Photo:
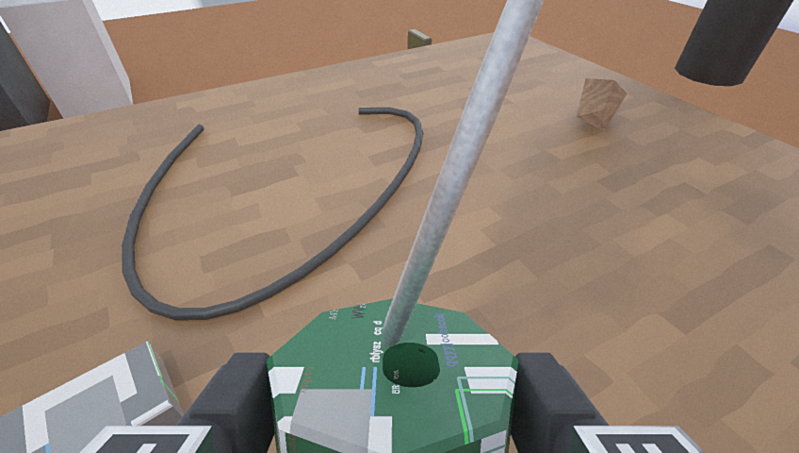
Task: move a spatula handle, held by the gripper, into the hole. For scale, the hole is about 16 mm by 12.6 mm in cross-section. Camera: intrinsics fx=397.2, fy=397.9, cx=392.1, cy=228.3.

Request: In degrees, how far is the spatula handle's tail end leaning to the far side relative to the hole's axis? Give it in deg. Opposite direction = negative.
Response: -20
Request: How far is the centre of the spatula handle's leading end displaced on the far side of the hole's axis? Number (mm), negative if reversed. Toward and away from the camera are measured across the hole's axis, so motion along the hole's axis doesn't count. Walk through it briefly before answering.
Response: Leading end at (389, 338), hole at (410, 363)
Gap along the axis ≈ 1.8 mm
Pushed straight in, it lands at (389, 344)
Its miss has a component of 17.9 px to the far side
Scale that way ≈ 2.6 px/mm
Offset = 17.9 / 2.6 = 6.9 mm
Answer: 6.9
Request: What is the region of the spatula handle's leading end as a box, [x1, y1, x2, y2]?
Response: [382, 330, 395, 346]
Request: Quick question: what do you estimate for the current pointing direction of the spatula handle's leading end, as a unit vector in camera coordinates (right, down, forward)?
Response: [-0.25, 0.77, 0.59]
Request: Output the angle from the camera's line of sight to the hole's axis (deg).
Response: 54 degrees
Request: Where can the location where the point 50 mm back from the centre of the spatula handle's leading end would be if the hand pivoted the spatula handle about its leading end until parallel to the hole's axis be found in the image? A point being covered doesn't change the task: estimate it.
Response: (388, 120)
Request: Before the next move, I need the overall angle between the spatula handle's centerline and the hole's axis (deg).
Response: 25 degrees
